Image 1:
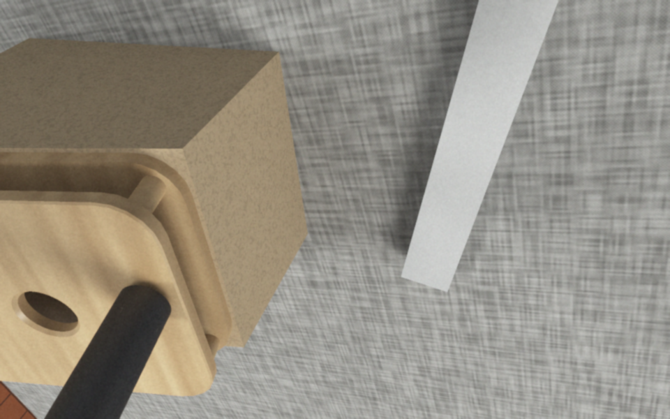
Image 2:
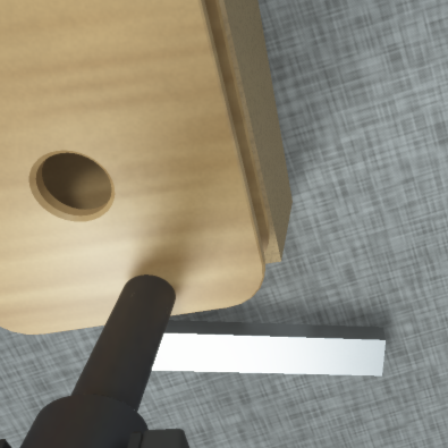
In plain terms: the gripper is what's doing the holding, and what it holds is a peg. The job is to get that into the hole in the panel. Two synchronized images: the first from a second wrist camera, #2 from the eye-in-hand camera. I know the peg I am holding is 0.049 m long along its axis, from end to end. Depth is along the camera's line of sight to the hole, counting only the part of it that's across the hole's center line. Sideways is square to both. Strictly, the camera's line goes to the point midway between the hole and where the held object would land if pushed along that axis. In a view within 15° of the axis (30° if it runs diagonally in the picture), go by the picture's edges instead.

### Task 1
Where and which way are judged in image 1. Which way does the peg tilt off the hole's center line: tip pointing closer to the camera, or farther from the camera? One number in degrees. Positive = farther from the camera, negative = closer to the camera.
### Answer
0

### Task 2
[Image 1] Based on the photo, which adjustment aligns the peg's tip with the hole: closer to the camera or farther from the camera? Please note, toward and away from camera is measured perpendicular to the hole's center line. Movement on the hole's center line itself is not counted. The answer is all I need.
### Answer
farther

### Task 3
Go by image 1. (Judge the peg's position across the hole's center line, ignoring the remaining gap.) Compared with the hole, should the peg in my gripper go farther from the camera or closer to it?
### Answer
It should go farther from the camera.

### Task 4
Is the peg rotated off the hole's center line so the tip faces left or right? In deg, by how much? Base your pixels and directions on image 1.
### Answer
0 degrees

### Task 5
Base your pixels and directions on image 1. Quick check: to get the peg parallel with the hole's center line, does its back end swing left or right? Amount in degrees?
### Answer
0 degrees
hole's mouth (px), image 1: (45, 315)
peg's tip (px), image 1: (145, 303)
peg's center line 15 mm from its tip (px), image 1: (110, 368)
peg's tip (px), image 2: (149, 295)
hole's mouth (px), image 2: (72, 187)
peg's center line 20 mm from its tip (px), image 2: (118, 369)
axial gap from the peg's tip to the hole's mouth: 1.2 mm
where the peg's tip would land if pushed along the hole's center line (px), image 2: (150, 291)
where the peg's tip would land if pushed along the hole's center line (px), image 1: (147, 299)
